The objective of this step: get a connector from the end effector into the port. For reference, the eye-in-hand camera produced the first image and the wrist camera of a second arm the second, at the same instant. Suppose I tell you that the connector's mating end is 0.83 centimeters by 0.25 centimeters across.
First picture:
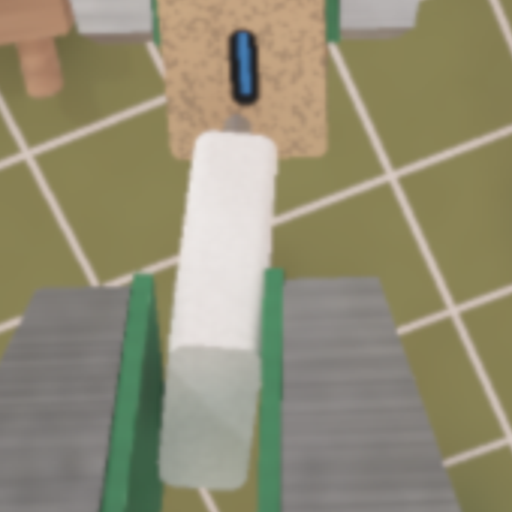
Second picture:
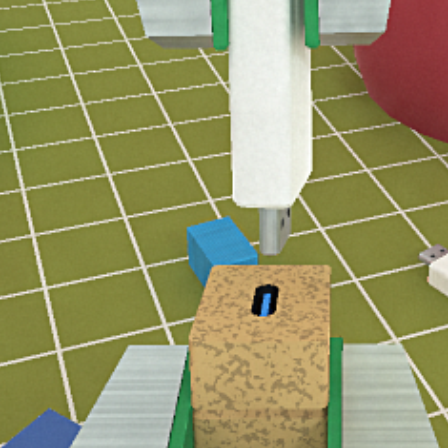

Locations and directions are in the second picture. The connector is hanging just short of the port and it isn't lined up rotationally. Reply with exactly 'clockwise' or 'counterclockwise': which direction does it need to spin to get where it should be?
counterclockwise
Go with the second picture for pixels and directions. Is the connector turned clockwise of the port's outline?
Yes.
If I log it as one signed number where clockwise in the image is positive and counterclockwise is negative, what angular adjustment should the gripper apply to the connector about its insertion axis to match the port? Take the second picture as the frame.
-8°
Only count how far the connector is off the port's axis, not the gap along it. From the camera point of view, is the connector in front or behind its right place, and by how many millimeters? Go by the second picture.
Behind, 5.8 mm
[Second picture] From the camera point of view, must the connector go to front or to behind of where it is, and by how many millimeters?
To front, 5.8 mm
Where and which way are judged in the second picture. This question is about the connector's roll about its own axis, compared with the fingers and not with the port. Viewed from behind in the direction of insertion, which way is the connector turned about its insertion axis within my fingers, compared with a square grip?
Clockwise
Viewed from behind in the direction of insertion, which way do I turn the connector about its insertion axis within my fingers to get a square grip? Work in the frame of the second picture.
Anticlockwise
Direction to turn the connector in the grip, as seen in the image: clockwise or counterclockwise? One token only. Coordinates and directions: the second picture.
counterclockwise
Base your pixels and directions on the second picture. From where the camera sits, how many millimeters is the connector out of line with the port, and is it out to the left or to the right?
1.4 mm, to the right
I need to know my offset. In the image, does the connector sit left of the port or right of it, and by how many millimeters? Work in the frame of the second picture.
Right of it, 1.4 mm
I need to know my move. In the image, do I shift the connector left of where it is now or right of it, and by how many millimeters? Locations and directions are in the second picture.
Left of it, 1.4 mm
